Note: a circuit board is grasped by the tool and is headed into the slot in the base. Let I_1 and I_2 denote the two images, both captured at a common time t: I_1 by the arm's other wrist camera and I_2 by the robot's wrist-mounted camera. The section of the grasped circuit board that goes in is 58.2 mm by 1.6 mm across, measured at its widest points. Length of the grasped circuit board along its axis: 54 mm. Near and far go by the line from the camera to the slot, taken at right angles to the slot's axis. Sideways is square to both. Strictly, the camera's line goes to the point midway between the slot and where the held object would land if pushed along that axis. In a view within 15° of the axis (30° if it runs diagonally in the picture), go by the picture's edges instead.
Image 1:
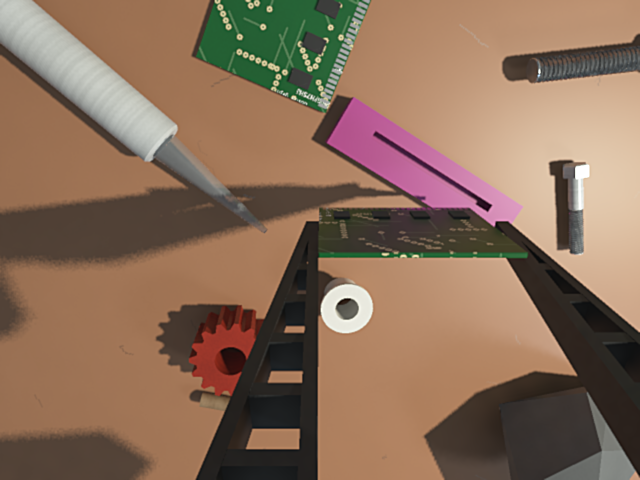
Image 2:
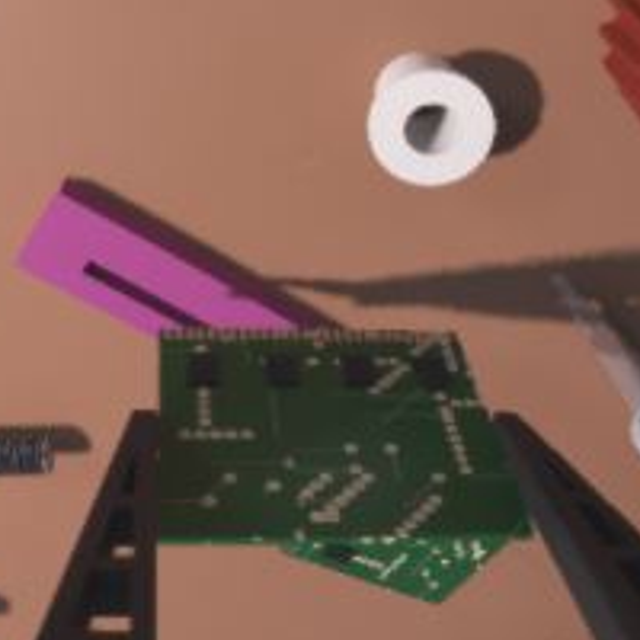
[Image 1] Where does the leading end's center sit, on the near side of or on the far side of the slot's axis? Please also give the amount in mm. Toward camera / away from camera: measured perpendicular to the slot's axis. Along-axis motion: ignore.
Near side, 12 mm
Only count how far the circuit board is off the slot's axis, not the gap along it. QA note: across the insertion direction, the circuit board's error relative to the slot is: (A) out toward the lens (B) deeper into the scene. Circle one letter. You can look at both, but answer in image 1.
A
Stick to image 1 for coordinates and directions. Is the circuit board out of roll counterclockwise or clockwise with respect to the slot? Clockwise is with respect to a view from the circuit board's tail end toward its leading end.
Counterclockwise
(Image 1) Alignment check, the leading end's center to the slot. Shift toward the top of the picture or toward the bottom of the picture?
Up
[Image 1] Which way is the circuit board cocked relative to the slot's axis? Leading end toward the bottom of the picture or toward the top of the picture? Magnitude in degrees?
Up, 5°
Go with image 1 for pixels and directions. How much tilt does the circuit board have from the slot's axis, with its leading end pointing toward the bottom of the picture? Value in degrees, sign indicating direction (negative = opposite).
-5
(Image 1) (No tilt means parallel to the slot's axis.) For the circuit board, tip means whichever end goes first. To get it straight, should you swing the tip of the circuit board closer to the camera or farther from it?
closer
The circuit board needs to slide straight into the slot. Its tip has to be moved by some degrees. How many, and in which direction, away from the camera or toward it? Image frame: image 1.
4 degrees, toward the camera.
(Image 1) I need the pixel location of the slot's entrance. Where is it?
(433, 172)
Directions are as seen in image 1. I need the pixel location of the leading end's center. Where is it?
(393, 209)
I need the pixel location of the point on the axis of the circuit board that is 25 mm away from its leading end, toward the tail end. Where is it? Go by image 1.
(405, 226)
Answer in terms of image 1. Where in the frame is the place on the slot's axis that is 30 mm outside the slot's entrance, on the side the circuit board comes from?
(461, 182)
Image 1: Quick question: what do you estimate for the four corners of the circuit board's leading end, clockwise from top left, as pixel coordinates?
(321, 207), (466, 207), (466, 211), (321, 211)
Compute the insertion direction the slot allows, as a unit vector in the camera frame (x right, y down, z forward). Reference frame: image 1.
[-0.10, -0.25, 0.96]
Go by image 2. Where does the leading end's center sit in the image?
(309, 331)
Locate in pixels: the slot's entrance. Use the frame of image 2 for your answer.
(209, 333)
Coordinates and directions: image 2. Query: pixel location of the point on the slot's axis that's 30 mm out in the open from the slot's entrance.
(200, 432)
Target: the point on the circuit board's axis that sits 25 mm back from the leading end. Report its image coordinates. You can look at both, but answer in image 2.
(328, 415)
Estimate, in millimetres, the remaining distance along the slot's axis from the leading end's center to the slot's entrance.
13 mm
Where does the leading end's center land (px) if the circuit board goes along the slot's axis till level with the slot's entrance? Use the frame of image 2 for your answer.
(308, 292)
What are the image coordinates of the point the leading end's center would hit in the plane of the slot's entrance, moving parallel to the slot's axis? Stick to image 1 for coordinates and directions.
(386, 203)
